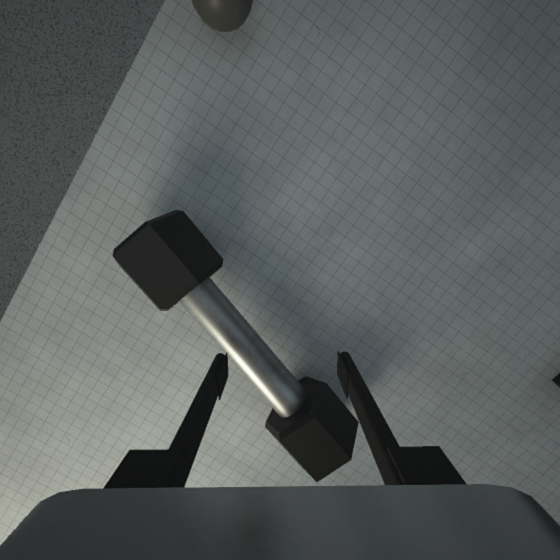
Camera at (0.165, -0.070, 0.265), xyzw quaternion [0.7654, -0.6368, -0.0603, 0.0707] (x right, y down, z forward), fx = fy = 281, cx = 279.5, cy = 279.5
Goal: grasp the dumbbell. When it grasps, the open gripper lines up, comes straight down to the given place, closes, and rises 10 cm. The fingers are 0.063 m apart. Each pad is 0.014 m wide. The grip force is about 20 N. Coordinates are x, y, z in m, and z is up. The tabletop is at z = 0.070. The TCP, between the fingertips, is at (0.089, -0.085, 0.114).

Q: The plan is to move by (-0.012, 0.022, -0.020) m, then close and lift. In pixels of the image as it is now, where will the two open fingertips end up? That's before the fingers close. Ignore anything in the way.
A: (197, 359) and (293, 358)

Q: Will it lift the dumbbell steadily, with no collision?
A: No.
